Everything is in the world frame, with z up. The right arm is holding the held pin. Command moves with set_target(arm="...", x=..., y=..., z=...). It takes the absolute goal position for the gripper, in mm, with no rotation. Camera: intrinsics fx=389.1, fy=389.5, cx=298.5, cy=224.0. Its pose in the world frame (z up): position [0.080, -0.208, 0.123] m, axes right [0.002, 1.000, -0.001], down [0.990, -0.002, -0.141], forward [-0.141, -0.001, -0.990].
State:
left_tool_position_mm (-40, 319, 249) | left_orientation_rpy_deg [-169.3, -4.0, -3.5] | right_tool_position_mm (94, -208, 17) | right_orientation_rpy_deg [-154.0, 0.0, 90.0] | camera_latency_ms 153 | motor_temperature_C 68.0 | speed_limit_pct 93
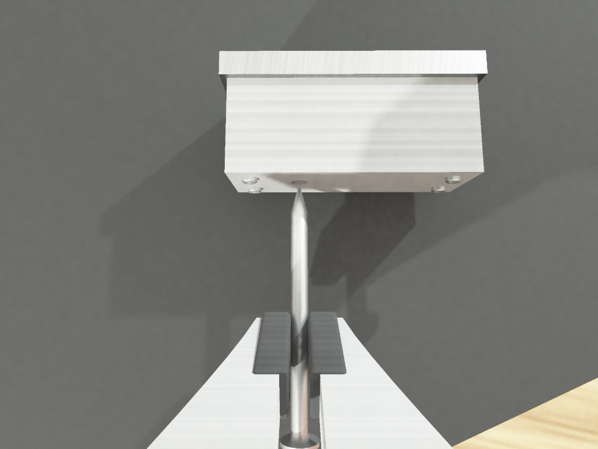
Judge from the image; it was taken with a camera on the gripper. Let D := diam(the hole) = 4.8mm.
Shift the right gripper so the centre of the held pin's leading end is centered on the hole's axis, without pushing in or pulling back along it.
set_target(arm="right", x=94, y=-208, z=17)
